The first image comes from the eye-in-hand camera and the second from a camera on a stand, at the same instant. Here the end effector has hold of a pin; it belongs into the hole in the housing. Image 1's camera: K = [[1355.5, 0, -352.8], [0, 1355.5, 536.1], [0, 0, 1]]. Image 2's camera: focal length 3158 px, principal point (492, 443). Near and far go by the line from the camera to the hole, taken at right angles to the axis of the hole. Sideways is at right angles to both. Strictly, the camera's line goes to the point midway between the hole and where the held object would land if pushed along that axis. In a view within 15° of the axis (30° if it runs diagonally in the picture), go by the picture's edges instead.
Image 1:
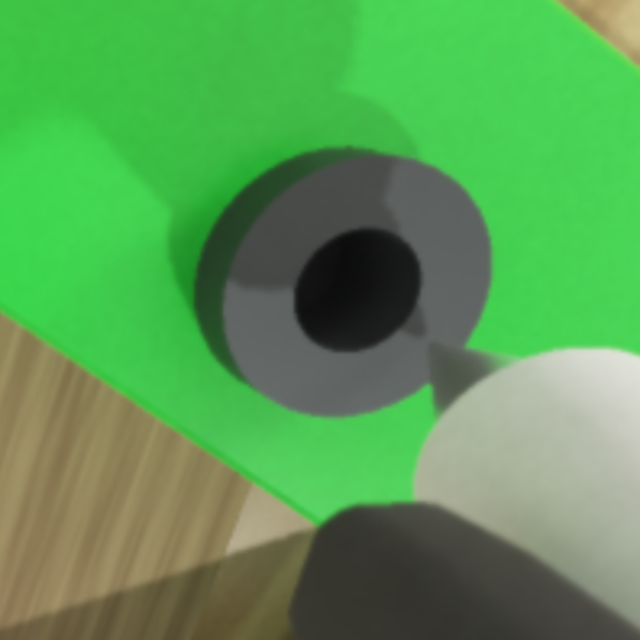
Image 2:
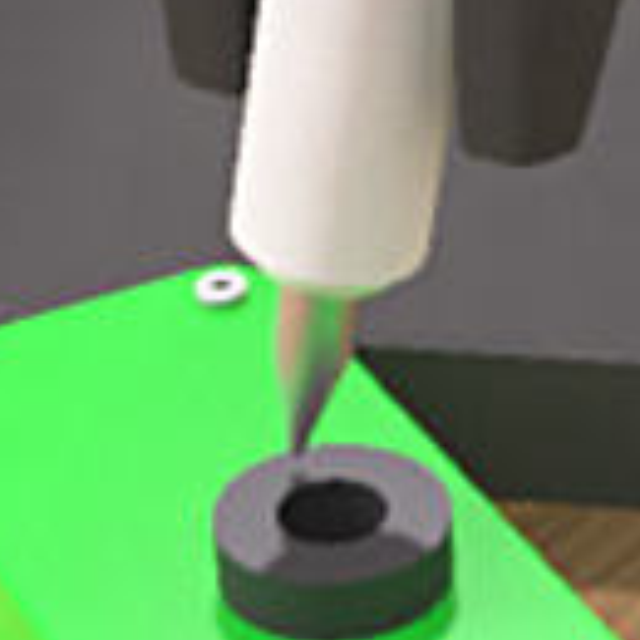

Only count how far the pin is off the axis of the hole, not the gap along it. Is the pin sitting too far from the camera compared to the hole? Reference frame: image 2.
Yes

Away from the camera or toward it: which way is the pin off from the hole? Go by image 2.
away

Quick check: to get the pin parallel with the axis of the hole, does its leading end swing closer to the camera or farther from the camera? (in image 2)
Farther

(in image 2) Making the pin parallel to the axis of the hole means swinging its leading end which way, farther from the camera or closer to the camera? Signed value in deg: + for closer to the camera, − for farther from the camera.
-2.0

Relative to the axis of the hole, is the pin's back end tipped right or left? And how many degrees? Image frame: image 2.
Right, 10.9 deg
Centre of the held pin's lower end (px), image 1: (434, 347)
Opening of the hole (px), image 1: (357, 291)
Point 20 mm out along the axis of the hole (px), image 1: (543, 366)
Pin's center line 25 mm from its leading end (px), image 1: (615, 530)
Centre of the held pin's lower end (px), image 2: (295, 454)
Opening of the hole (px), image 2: (332, 511)
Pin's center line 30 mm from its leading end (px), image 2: (353, 80)
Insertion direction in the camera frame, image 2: [0.02, 0.82, 0.57]
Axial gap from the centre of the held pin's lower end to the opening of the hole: 0.0012 m
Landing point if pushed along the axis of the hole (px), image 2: (296, 468)
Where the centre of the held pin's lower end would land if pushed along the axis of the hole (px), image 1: (425, 343)

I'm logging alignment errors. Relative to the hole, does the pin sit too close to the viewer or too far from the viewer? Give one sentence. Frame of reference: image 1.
It sits too far from the viewer.

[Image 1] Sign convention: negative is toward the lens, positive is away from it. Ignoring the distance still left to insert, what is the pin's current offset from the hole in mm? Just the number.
6.0
